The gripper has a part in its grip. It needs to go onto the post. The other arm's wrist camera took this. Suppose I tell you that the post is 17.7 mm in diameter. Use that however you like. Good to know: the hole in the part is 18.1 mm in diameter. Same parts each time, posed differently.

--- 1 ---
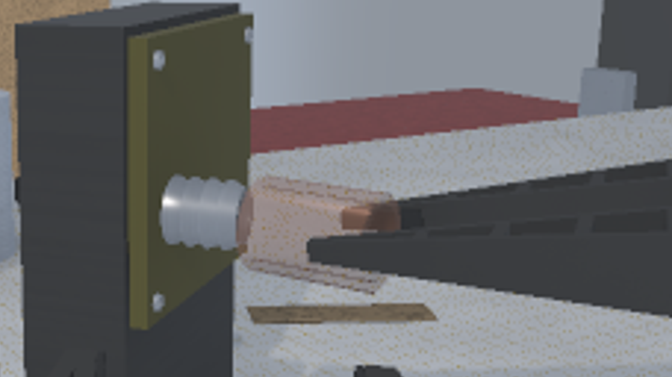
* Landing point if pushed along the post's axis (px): [241, 221]

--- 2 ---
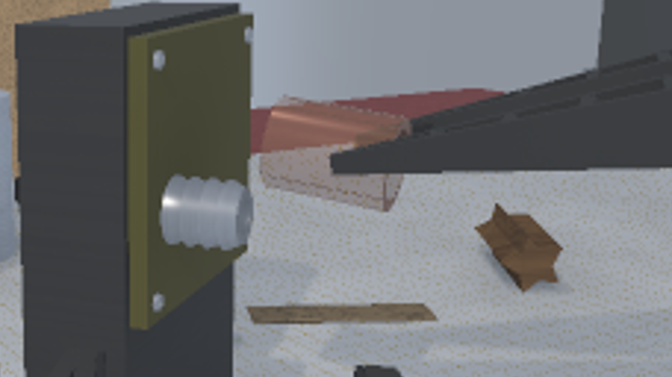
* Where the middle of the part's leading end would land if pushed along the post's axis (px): [266, 140]

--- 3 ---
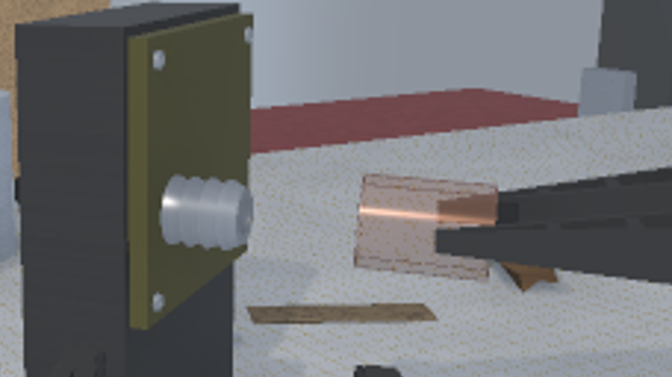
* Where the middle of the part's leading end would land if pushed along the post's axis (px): [258, 211]

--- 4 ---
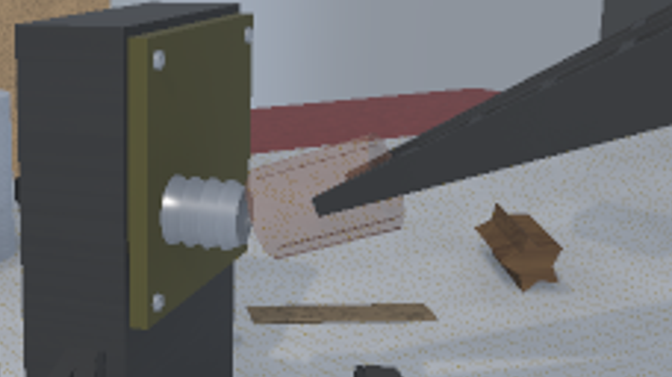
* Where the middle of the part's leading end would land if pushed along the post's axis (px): [250, 212]

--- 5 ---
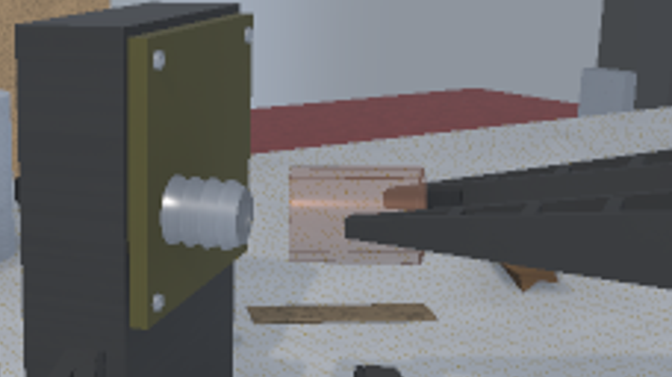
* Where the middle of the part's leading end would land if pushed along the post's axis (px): [246, 210]

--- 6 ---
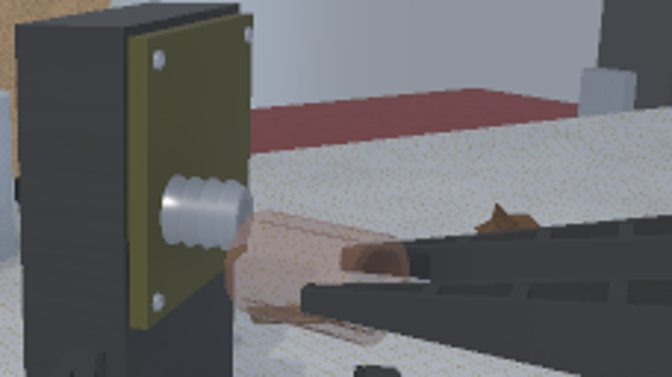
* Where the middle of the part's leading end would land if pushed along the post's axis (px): [206, 255]

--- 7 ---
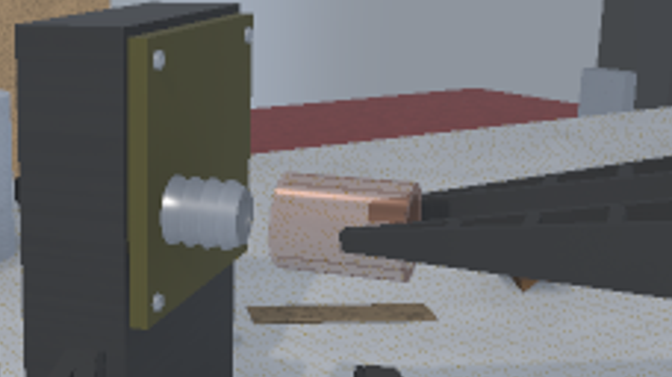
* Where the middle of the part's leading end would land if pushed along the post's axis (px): [244, 216]

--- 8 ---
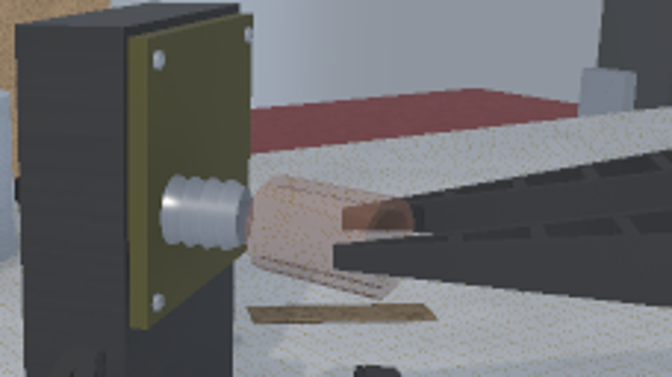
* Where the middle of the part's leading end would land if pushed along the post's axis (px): [240, 219]
